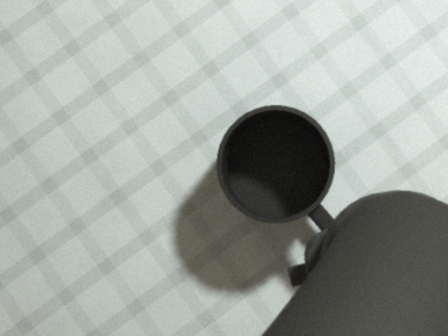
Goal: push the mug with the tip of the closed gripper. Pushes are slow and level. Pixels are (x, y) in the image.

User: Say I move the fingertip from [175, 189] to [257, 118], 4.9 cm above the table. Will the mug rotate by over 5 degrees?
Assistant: Yes
